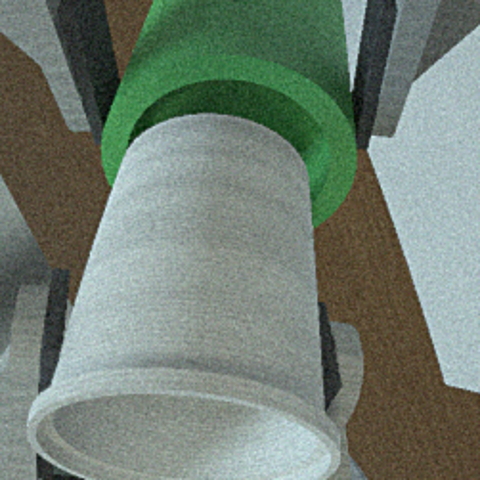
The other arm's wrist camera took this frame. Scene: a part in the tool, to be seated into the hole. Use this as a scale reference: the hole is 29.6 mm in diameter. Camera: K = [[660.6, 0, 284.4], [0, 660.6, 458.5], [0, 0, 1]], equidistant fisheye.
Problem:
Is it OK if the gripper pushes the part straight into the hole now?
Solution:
Not yet. Tilt the part's rear end 6 deg towards the camera, pivoting on its leading end. Move the part 1 mm right and 3 mm away from the camera. Then slide it straight in.
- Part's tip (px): (214, 183)
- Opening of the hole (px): (227, 163)
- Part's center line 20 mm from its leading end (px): (198, 306)
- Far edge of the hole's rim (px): (218, 232)
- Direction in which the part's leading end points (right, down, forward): [0.04, -0.94, 0.33]
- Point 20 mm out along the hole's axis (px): (215, 262)
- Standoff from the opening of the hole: 8 mm
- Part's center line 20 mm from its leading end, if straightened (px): (199, 296)
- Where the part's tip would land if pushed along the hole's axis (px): (219, 149)
